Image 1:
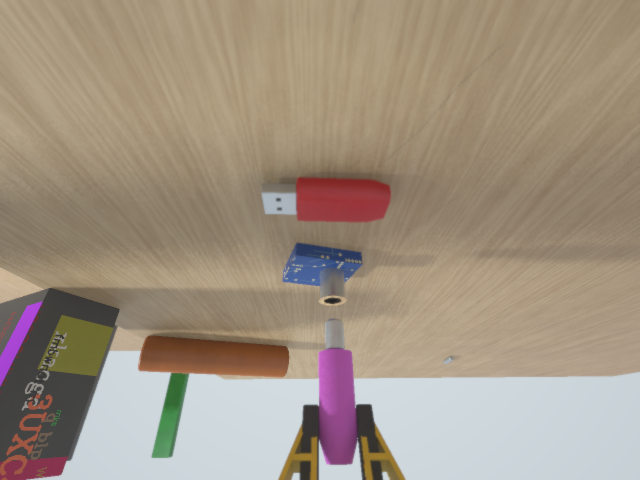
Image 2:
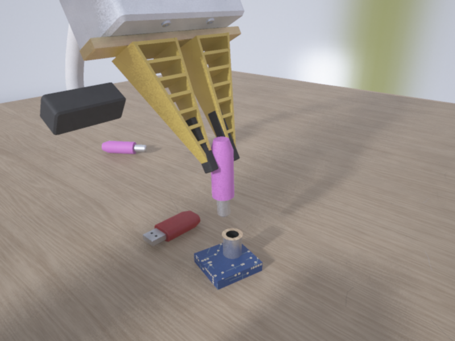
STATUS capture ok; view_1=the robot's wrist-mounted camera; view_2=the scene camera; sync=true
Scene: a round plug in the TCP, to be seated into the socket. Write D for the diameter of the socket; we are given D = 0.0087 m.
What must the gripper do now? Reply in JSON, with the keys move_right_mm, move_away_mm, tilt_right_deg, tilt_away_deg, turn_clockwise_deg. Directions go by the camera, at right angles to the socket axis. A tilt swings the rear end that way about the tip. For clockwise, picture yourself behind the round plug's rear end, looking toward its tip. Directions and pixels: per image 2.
{"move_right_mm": 5.5, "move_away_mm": -4.7, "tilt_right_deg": 1, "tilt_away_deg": -1, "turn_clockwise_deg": 0}
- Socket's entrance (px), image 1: (332, 300)
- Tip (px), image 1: (334, 320)
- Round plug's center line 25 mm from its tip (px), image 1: (336, 381)
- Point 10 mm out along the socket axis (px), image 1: (333, 321)
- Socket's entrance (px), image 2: (232, 234)
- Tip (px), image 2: (223, 214)
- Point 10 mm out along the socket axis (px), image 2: (232, 221)
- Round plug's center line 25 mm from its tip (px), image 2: (222, 179)
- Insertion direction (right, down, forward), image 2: [0.00, 0.91, 0.42]
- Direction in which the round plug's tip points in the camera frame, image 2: [0.03, 0.91, 0.40]
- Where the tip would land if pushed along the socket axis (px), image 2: (224, 230)
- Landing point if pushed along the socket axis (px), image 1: (333, 295)
